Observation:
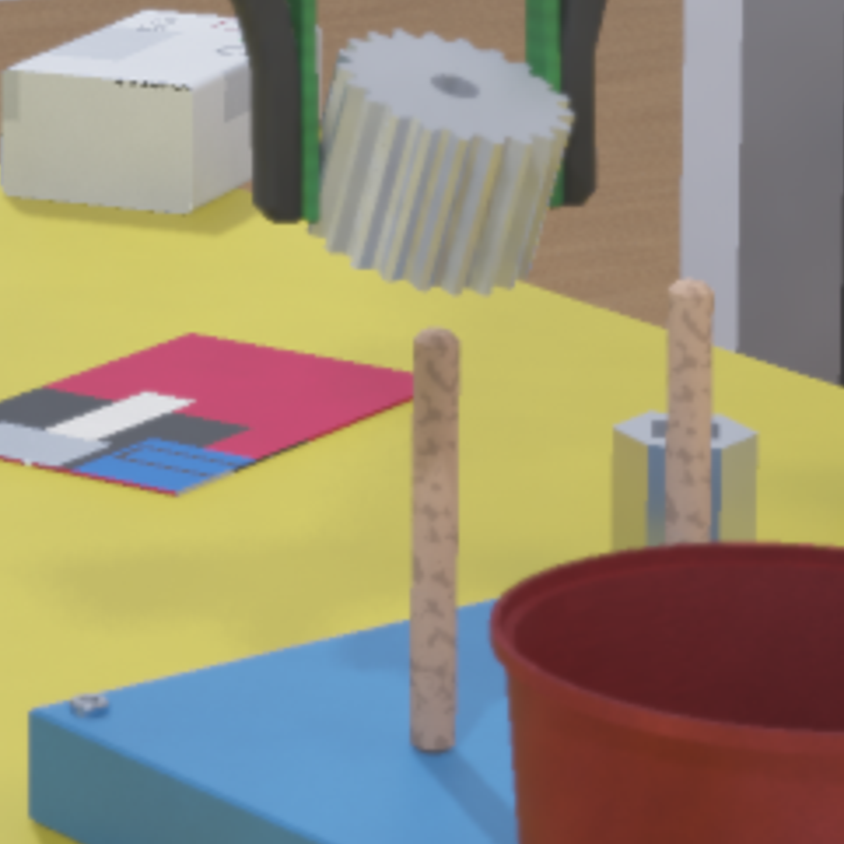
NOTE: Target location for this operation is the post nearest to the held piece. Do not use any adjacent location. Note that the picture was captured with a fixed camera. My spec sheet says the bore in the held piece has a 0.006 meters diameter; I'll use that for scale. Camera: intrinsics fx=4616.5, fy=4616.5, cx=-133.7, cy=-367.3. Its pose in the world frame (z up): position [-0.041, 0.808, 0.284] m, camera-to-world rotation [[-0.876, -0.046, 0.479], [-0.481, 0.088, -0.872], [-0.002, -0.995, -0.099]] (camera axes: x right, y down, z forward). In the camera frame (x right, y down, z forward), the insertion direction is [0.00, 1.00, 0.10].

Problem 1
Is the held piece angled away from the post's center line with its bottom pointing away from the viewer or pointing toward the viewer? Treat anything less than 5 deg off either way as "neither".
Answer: Away
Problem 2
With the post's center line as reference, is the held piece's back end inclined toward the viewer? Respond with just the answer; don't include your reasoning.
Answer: Yes
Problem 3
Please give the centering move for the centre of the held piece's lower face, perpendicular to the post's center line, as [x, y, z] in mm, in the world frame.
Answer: [0.1, -7.8, 0.0]
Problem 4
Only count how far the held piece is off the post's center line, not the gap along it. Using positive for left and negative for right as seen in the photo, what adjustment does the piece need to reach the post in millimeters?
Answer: -3 mm
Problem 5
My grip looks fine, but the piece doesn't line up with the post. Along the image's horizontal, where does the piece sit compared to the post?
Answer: To the left of it.
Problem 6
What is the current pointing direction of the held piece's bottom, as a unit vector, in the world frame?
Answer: [0.29, -0.12, -0.95]
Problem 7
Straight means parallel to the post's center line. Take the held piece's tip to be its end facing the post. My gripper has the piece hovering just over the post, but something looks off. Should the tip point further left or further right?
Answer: Further right.
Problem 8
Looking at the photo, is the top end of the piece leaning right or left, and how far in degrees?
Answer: Right, 13°
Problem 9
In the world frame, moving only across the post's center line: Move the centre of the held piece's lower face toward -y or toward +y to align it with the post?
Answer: -y
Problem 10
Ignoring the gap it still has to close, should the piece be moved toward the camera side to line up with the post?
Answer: No
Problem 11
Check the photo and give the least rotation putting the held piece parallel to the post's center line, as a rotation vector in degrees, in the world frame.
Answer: [7, 17, 0]
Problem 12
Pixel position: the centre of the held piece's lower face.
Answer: (414, 235)
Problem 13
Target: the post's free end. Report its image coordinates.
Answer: (436, 331)
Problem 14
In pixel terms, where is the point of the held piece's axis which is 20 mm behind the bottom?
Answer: (454, 88)
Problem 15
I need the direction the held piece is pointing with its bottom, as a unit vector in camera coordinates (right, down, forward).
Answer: [-0.20, 0.92, 0.34]
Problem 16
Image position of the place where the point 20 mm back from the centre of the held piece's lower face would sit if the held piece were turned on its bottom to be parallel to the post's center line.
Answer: (416, 71)
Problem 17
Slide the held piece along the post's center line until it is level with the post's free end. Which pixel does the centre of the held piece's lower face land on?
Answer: (413, 345)
